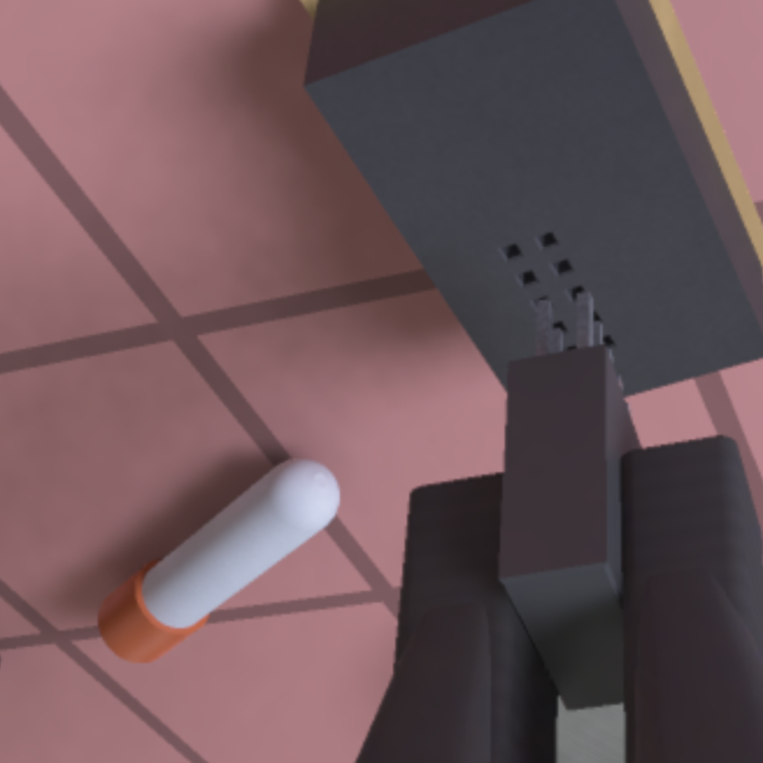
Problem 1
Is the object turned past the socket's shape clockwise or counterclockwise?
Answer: clockwise
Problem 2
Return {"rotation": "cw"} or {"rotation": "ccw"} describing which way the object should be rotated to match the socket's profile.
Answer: {"rotation": "ccw"}
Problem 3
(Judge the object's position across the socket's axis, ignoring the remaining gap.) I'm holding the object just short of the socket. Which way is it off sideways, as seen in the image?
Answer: Right.
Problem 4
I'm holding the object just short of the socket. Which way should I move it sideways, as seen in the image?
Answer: Left.
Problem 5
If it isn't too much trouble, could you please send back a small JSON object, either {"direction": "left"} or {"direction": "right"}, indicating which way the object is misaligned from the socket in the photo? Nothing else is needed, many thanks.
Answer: {"direction": "right"}
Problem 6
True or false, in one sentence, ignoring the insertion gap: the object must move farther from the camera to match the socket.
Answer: True, it must move farther from the camera.
